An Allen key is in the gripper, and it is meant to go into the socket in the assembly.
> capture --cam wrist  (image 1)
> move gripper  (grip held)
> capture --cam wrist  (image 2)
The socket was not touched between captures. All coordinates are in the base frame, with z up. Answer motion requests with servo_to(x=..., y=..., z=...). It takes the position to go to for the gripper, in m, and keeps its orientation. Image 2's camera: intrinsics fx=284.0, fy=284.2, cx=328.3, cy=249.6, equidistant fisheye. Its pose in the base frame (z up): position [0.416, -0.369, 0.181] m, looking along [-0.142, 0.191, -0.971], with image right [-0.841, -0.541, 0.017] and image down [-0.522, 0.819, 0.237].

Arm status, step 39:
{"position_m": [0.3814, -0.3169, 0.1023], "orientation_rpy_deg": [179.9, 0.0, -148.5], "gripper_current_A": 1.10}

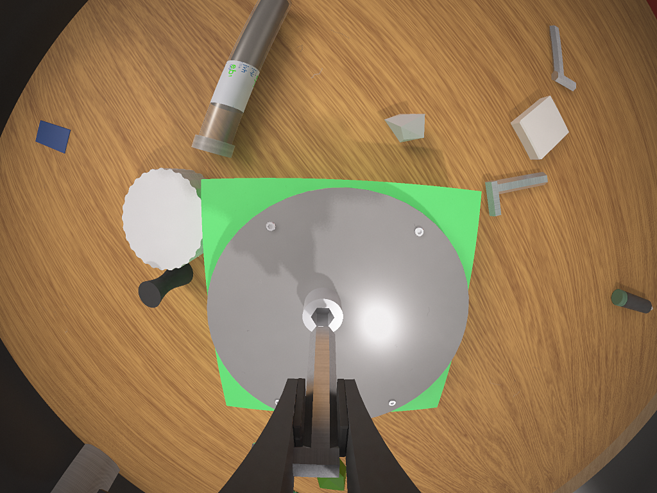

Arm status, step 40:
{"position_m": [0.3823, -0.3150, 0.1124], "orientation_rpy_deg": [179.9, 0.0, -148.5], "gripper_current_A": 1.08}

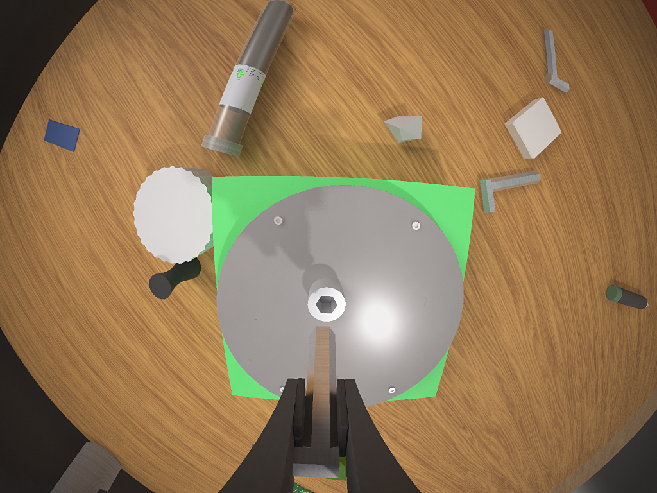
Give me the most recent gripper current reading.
1.08 A

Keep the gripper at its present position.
servo_to(x=0.3823, y=-0.3150, z=0.1124)
